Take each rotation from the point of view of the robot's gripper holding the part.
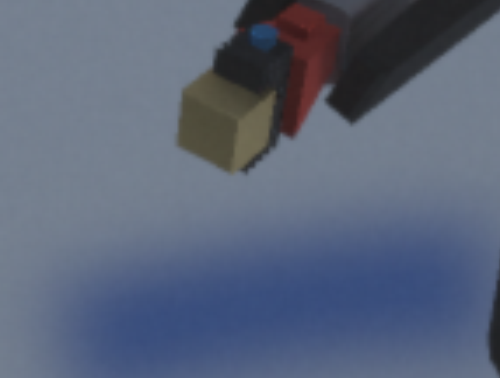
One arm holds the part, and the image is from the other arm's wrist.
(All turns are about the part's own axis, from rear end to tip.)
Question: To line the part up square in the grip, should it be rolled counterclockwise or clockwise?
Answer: Counterclockwise
